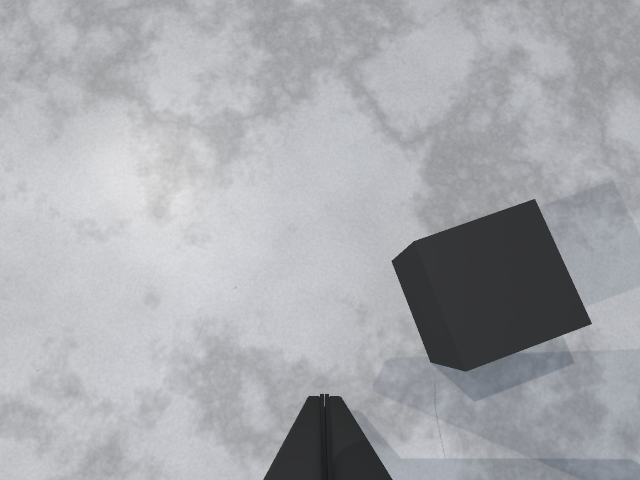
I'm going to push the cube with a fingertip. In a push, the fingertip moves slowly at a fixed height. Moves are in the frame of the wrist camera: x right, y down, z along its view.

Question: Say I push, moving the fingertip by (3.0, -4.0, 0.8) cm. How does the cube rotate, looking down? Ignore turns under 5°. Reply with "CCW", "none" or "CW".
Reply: CW

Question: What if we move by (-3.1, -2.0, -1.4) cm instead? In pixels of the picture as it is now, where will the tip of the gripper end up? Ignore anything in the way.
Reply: (172, 335)

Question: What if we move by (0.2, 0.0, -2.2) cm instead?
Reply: (336, 448)

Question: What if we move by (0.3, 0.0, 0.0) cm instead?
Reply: (339, 406)

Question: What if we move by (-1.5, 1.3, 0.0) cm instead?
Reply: (259, 463)
